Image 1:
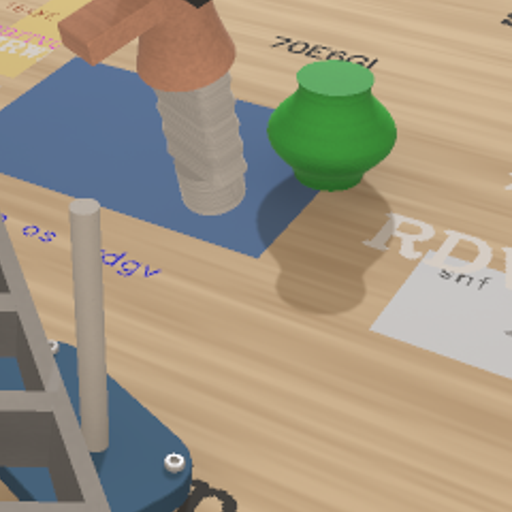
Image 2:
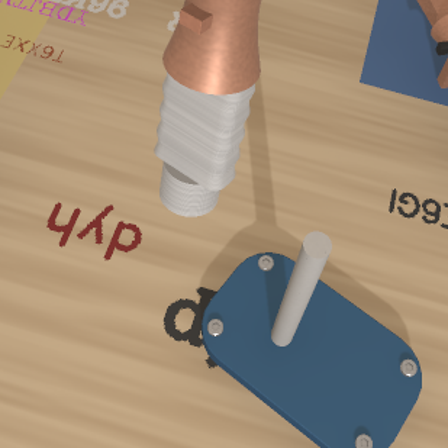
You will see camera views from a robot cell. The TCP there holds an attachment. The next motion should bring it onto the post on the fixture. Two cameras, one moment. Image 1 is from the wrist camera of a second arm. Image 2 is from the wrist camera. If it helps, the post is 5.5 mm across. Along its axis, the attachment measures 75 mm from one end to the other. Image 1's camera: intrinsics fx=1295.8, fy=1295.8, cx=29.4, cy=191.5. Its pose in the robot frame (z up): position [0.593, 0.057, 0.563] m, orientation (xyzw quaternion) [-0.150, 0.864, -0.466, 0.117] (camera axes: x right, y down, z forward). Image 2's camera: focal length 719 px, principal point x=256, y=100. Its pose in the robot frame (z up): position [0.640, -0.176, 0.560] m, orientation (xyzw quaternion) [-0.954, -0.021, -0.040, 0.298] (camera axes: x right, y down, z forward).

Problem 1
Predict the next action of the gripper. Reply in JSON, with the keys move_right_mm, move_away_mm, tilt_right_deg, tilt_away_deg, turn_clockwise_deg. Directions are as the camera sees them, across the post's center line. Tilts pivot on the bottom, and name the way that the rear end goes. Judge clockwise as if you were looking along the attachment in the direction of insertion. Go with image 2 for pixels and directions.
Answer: {"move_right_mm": 24.7, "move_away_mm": 0.2, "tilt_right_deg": -2, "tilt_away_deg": -16, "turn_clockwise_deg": 0}
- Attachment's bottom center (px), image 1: x=214, y=192
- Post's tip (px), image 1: x=84, y=206
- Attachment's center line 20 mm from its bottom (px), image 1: x=195, y=104
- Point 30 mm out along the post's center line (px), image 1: x=77, y=53
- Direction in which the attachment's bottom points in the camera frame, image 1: [0.24, 0.68, 0.69]
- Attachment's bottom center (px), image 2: x=188, y=195
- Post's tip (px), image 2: x=317, y=244
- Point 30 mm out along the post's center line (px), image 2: x=348, y=165
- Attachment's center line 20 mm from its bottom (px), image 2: x=203, y=110
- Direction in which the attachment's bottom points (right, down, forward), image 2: [-0.18, 0.76, 0.63]
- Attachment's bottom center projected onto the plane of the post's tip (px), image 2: x=188, y=218
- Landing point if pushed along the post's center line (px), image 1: x=213, y=241

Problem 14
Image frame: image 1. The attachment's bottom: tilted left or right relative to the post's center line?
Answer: Right

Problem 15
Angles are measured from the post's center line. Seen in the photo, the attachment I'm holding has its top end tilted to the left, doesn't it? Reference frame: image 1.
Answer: Yes
